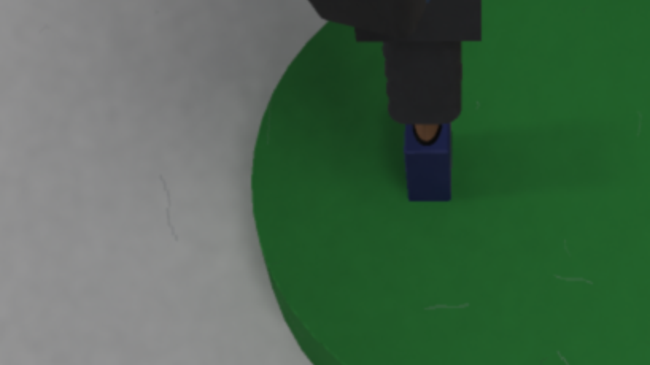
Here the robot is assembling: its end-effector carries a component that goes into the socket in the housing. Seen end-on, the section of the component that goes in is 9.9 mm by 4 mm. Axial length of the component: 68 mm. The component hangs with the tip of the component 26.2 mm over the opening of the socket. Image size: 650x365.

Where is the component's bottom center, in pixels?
x=427, y=115
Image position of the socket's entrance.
x=427, y=119
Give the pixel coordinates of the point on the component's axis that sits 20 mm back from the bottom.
x=422, y=32
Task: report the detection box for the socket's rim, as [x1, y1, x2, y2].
[413, 95, 442, 144]
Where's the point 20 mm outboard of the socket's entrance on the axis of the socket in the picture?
x=423, y=51
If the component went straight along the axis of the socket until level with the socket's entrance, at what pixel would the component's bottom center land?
x=432, y=206
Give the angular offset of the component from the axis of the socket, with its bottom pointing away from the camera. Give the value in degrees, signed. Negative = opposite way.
0
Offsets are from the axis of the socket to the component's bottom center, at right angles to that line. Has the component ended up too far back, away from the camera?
No
